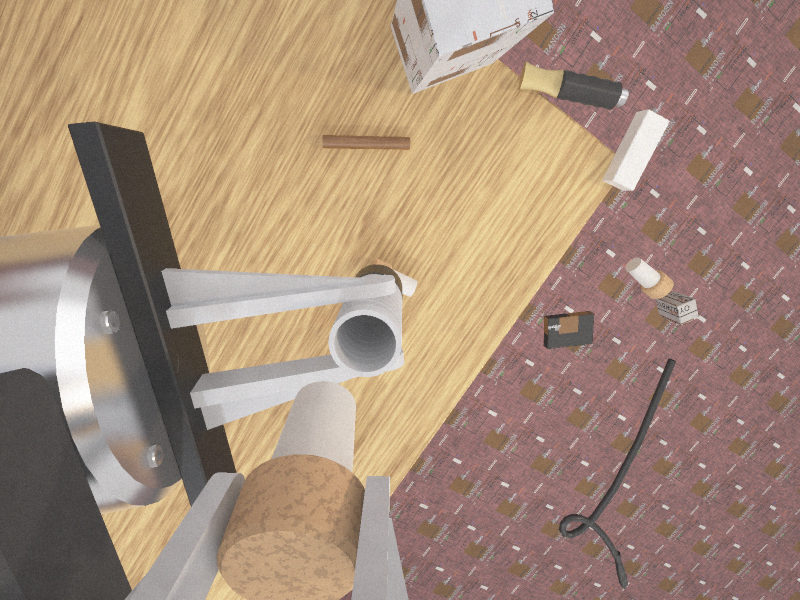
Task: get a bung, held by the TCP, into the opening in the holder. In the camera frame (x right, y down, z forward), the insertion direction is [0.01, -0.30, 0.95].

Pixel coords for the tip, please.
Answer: x=325, y=405

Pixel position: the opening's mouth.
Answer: x=365, y=344

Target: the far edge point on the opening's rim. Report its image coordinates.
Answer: x=357, y=370

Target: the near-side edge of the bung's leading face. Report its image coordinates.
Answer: x=331, y=382

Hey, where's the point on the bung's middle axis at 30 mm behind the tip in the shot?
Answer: x=297, y=535

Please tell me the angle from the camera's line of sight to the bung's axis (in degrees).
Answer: 42°

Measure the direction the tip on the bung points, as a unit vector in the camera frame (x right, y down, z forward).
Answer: [-0.01, -0.45, 0.89]

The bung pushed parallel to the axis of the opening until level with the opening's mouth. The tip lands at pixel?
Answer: x=337, y=369

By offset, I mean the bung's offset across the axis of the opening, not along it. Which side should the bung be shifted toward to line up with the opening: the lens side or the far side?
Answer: the lens side

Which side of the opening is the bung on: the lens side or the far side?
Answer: the far side

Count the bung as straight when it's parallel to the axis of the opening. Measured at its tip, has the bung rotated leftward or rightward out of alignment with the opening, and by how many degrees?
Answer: Leftward, 4°

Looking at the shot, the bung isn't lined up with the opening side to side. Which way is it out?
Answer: Left

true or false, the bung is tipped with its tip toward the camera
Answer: true

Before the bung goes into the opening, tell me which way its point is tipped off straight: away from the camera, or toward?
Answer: Toward
